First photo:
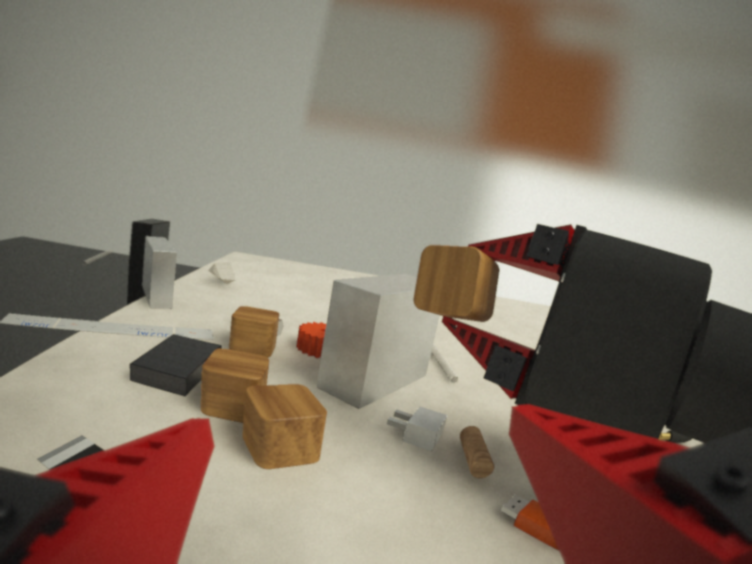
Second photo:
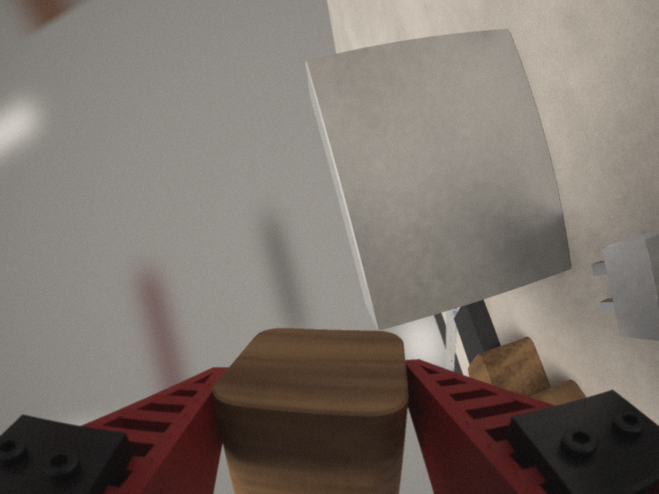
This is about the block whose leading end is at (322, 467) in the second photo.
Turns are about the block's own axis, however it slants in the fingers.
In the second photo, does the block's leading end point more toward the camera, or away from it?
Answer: away

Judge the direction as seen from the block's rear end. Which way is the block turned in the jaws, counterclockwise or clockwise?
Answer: clockwise
